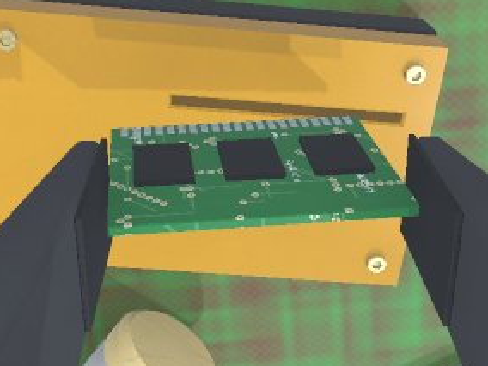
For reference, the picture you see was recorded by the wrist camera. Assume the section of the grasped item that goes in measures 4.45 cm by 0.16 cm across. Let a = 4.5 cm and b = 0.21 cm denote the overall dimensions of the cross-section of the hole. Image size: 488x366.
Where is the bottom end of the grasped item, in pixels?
(234, 125)
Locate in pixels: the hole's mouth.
(287, 110)
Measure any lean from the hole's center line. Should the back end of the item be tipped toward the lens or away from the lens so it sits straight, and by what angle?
Toward the lens, 2°
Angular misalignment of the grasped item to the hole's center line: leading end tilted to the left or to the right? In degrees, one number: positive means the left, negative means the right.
4
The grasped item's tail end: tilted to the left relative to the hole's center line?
no
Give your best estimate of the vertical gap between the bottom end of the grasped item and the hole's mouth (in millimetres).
9.0 mm
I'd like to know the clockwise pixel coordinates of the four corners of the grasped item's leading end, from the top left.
(112, 128), (353, 115), (353, 123), (113, 136)
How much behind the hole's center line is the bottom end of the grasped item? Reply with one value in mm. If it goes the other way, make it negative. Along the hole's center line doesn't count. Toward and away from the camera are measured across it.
-2.8
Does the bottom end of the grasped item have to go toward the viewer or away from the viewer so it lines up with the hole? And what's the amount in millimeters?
away, 2.8 mm
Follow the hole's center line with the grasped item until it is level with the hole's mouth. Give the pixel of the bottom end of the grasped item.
(232, 107)
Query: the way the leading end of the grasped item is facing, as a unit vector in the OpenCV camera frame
[-0.11, -0.40, 0.91]
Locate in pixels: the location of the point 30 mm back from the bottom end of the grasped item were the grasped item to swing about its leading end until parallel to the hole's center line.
(244, 204)
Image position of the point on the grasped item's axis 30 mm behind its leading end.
(262, 206)
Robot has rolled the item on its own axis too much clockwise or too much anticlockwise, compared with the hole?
anticlockwise
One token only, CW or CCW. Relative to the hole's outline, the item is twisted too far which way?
CCW
